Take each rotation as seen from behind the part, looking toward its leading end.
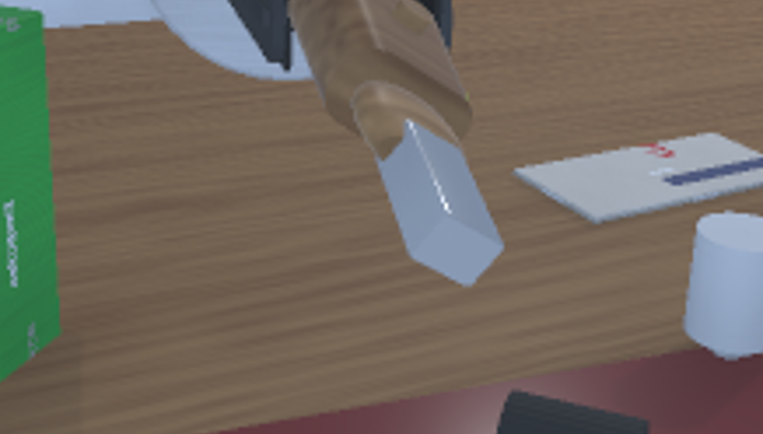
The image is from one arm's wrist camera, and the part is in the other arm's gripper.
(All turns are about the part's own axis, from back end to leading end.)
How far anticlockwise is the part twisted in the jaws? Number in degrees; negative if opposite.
31.9
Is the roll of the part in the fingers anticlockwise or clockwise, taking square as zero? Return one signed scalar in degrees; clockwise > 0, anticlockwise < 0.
-31.9
